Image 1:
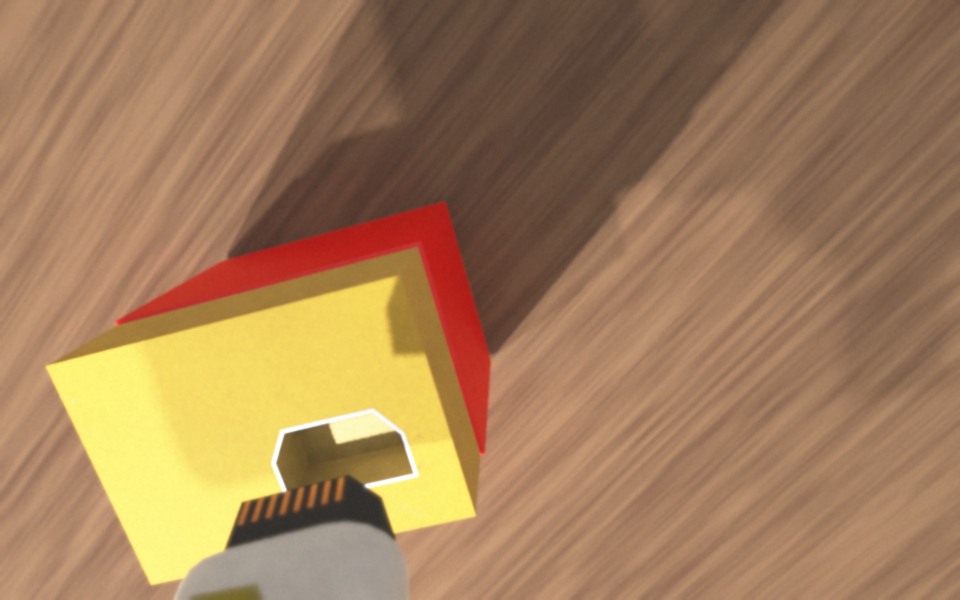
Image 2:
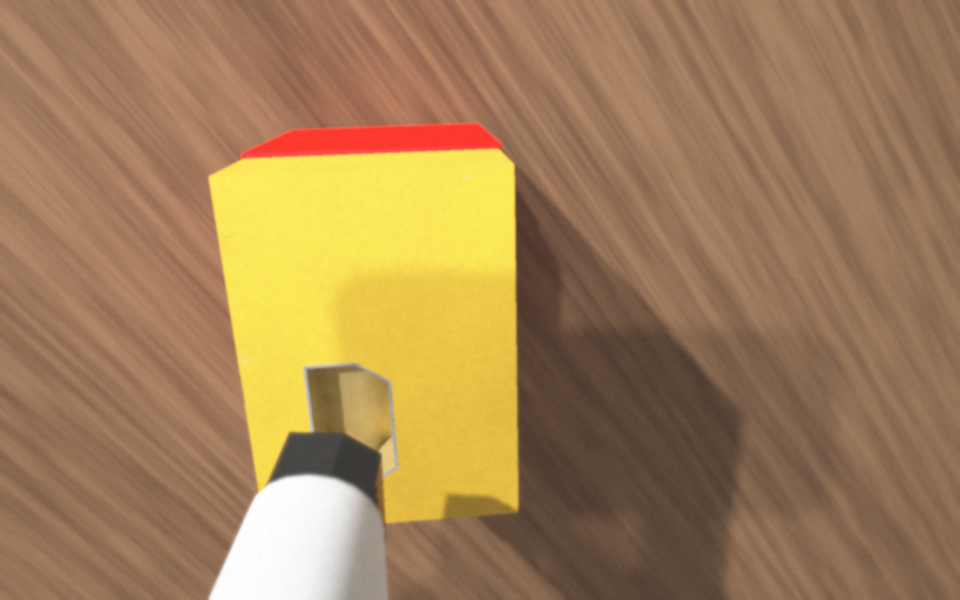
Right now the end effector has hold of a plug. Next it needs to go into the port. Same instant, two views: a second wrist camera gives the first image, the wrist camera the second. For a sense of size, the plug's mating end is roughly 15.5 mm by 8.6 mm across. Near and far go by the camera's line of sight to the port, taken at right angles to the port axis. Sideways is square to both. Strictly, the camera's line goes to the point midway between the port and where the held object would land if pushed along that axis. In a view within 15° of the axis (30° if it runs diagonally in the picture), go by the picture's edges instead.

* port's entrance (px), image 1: [340, 455]
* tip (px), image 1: [309, 520]
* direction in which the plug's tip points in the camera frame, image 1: [-0.10, -0.35, 0.93]
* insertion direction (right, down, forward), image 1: [0.04, -0.29, 0.96]
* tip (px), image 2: [341, 494]
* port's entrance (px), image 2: [352, 428]
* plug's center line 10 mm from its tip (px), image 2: [318, 576]
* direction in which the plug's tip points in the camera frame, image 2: [0.01, -0.44, 0.90]
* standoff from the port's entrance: 13.0 mm
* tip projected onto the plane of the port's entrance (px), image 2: [353, 428]
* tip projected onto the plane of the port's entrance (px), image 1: [340, 455]
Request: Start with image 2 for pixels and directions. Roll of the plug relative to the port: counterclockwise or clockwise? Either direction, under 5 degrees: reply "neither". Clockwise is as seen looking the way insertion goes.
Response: neither
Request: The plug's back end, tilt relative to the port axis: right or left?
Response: left
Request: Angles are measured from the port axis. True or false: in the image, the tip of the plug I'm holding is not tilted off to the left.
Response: True
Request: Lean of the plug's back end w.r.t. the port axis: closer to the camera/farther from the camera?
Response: farther
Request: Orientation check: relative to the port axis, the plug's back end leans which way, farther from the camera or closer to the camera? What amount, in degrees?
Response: farther, 8 degrees
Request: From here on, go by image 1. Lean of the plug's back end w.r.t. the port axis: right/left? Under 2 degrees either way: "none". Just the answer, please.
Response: right
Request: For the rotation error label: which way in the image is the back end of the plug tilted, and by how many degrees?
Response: Right, 9°
